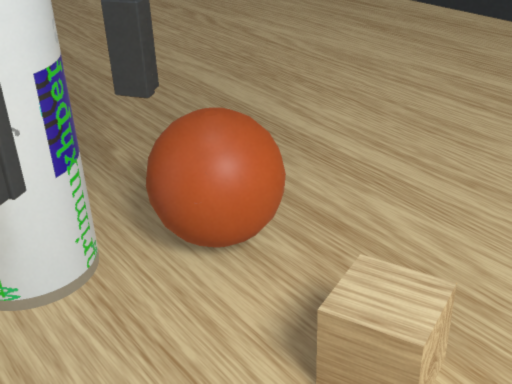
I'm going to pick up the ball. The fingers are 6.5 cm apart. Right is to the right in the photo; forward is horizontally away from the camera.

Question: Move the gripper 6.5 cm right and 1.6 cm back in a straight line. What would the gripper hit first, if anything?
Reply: Nothing
